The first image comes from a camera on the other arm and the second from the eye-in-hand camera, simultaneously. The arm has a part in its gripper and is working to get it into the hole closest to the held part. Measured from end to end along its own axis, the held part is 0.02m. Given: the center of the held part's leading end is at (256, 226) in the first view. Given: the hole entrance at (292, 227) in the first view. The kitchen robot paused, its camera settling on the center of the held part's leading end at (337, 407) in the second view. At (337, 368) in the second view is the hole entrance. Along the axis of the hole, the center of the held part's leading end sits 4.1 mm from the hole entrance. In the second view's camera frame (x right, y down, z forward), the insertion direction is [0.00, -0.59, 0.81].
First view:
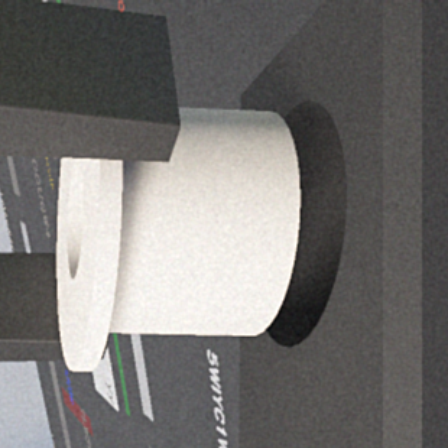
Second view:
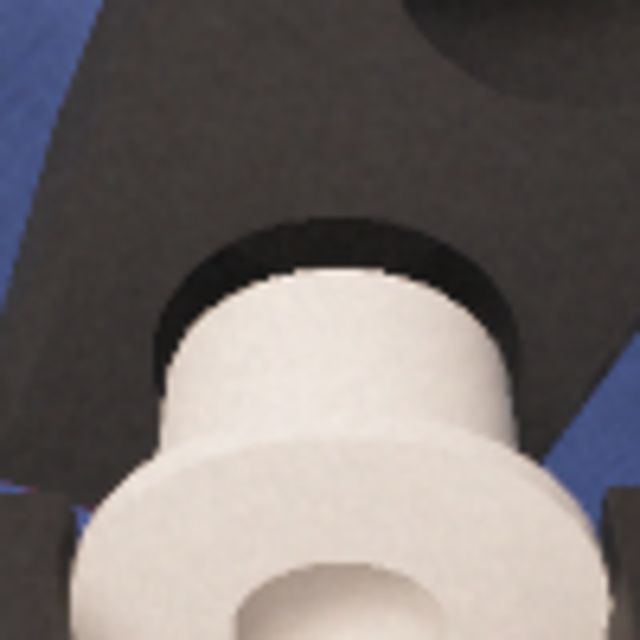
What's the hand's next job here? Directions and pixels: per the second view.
It's lined up and straight, so guide it straight in.
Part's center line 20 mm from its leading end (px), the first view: (74, 220)
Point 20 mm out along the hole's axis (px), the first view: (112, 221)
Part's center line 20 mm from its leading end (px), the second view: (339, 632)
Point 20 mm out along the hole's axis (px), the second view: (339, 580)
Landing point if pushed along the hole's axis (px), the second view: (337, 368)
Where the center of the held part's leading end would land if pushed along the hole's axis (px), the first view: (292, 227)
